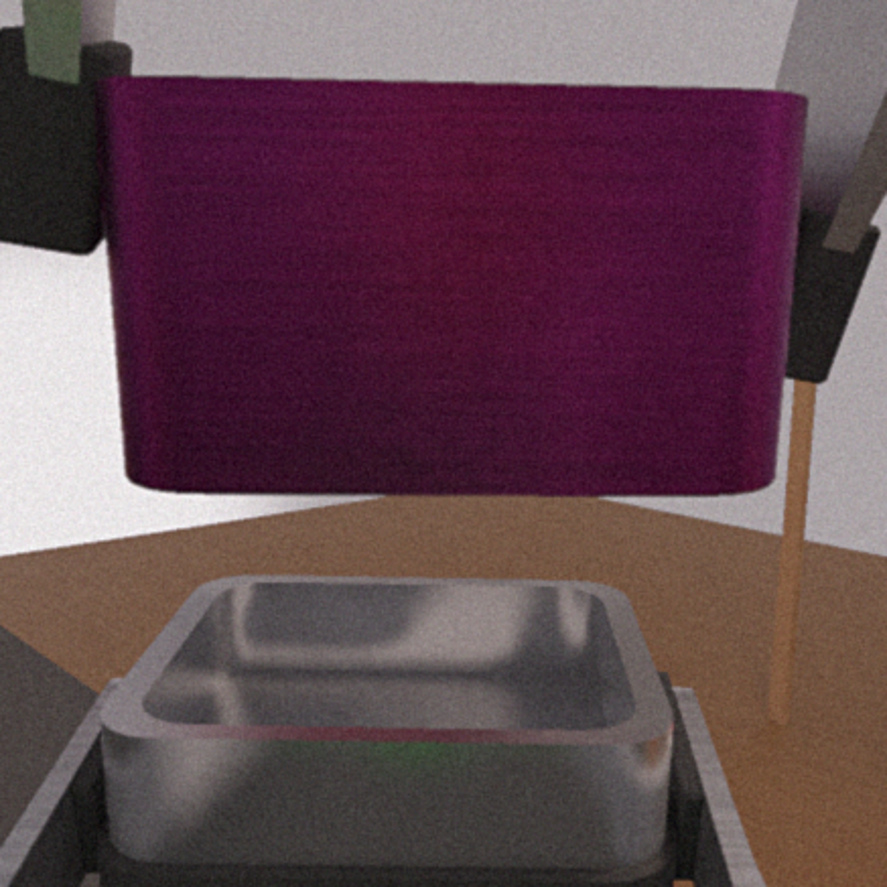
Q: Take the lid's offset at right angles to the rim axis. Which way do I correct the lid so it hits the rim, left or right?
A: left

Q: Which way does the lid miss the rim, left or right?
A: right

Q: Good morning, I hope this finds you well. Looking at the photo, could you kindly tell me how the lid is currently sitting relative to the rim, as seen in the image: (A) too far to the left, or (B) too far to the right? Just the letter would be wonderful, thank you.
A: B

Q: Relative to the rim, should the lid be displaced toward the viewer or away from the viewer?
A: Away from the viewer

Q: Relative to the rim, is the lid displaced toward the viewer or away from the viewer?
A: Toward the viewer
